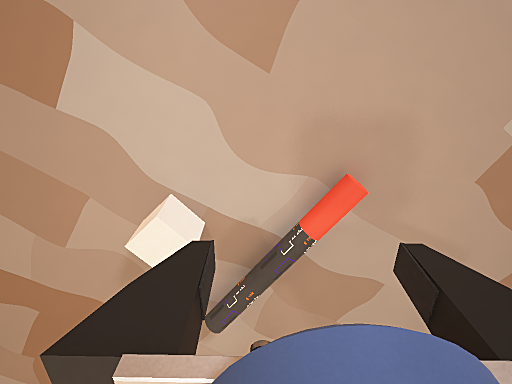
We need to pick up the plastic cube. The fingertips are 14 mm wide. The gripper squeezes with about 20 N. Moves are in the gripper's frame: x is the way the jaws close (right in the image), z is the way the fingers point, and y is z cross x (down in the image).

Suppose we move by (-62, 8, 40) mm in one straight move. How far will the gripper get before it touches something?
All the way
